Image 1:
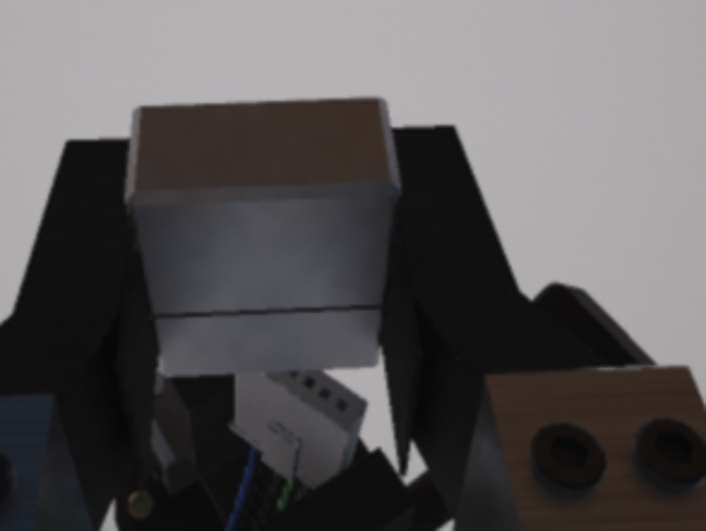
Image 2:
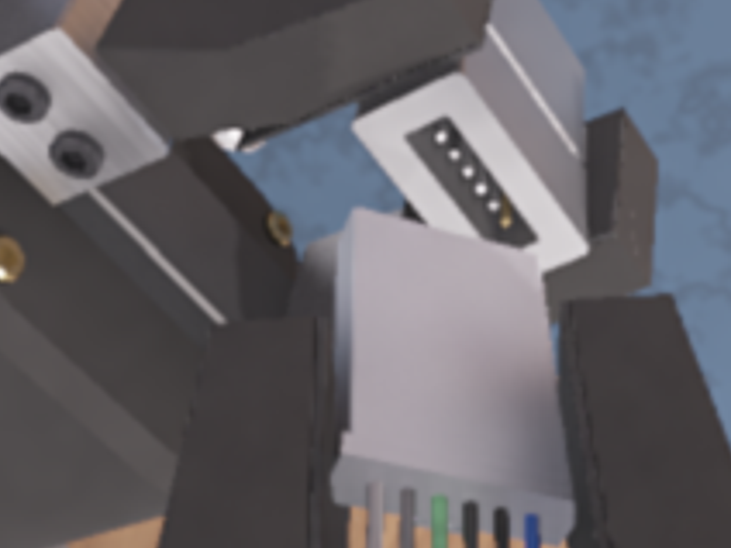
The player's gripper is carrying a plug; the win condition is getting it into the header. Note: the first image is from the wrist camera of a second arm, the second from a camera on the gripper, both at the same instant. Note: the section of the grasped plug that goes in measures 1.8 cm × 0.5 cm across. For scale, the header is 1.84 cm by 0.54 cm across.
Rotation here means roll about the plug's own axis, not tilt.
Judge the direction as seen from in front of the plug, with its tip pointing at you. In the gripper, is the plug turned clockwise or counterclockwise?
counterclockwise
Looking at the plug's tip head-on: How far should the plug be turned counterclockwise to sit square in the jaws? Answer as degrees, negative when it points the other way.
-23
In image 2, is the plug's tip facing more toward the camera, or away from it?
away
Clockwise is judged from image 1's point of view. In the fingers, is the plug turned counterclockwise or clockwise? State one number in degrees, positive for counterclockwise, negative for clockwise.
23
